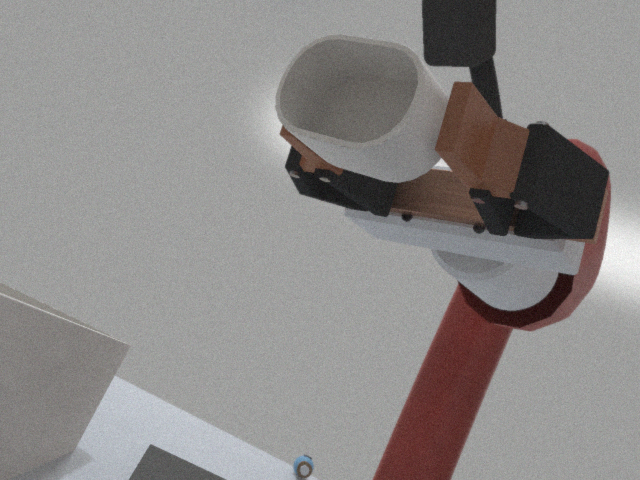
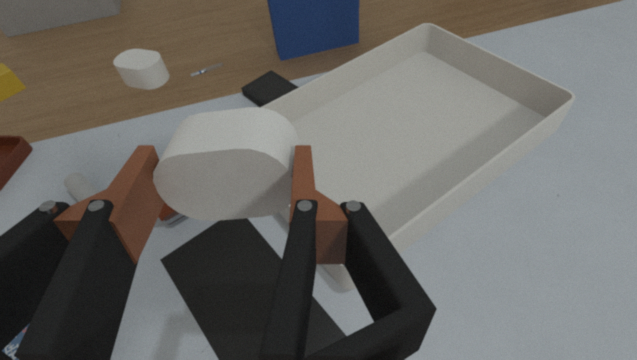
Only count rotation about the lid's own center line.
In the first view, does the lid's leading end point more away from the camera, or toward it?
toward

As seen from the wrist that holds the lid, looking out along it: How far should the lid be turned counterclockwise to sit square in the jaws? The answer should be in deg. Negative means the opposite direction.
-8.7

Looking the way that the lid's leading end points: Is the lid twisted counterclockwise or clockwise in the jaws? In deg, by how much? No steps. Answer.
8.7° counterclockwise
